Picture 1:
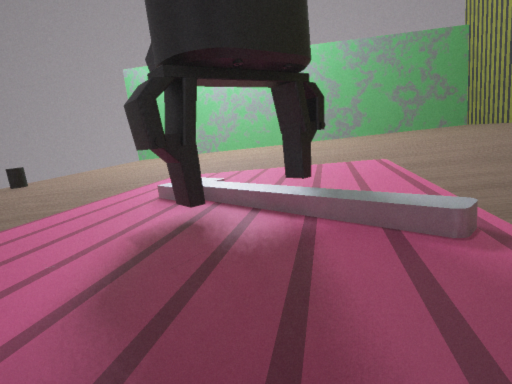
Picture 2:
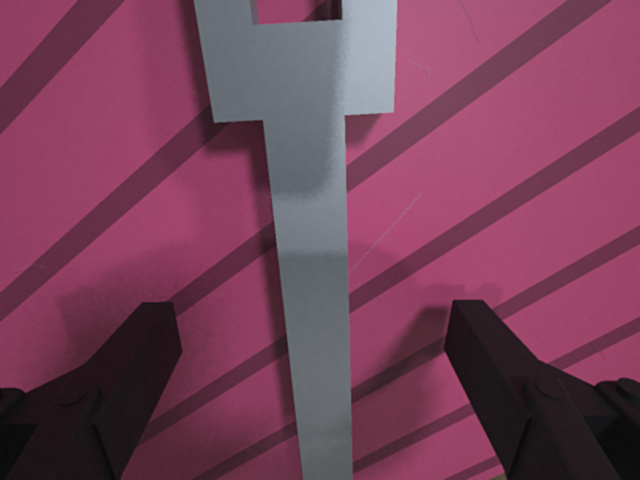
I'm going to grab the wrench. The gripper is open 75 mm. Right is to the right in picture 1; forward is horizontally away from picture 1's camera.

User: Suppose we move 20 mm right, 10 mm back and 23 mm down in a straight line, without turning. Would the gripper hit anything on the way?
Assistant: Yes.
